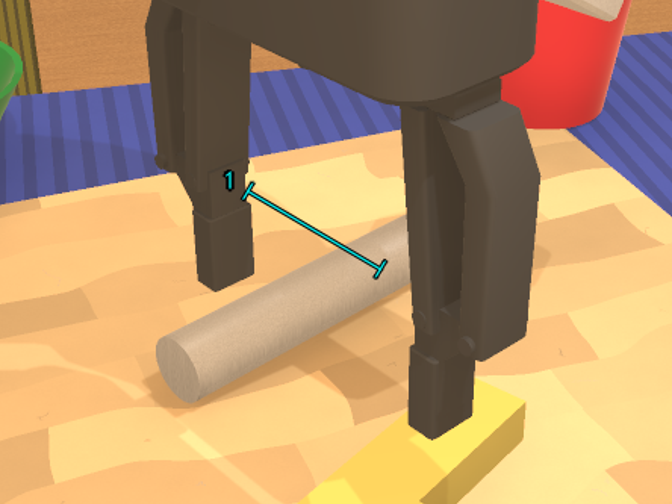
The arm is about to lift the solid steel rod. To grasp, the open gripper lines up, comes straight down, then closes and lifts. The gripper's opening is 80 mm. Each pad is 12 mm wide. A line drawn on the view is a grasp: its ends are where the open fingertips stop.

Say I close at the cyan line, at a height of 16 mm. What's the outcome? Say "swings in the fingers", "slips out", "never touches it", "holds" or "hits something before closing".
hits something before closing
